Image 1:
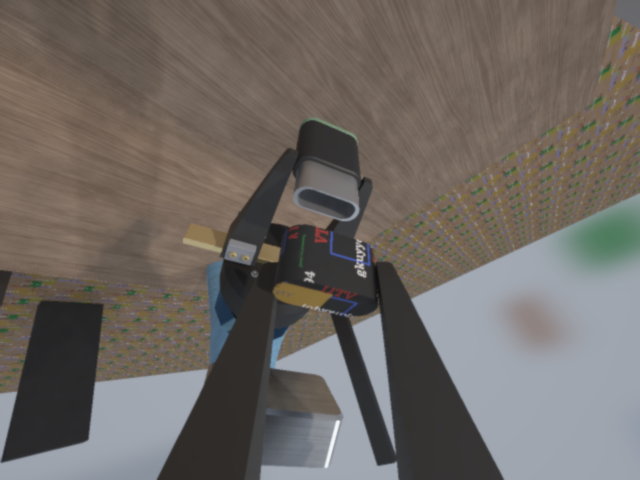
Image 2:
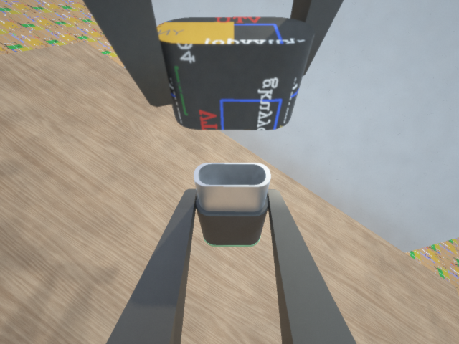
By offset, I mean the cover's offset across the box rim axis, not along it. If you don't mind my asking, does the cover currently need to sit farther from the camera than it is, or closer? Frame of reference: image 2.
closer
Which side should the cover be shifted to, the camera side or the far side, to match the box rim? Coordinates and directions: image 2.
The camera side, 3.2 mm.
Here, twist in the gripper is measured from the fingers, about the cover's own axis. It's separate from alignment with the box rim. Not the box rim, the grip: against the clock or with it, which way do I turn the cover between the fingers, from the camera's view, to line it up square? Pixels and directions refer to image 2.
against
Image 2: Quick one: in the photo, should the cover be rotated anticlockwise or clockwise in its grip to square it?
It should be rotated anticlockwise in its grip.
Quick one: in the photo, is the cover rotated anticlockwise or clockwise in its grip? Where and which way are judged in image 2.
It's rotated clockwise in its grip.
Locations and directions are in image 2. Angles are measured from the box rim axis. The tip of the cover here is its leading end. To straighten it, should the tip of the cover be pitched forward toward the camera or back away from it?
The tip should be pitched forward toward the camera.
